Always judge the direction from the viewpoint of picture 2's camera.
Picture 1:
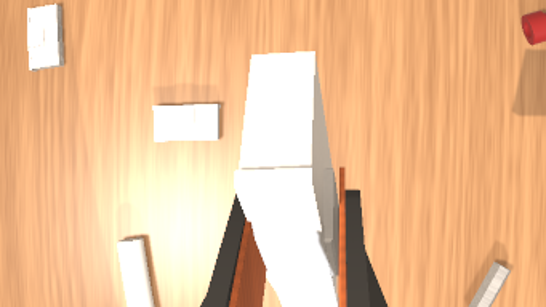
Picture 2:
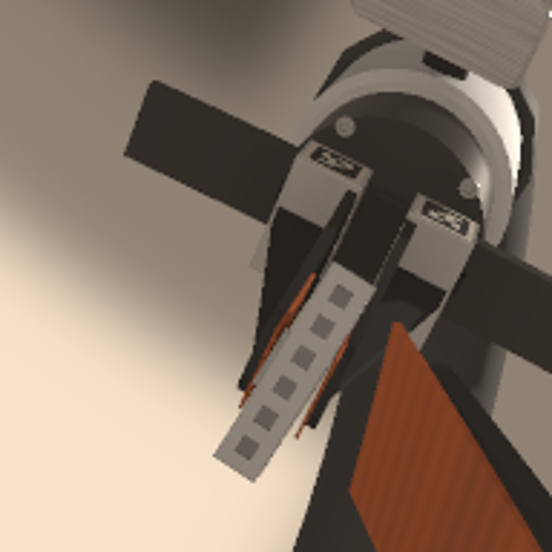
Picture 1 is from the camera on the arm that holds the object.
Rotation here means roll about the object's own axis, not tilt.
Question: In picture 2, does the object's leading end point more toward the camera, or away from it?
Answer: Toward
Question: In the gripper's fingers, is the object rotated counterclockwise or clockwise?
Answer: Clockwise
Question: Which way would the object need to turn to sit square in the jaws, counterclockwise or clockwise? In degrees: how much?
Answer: 5° counterclockwise
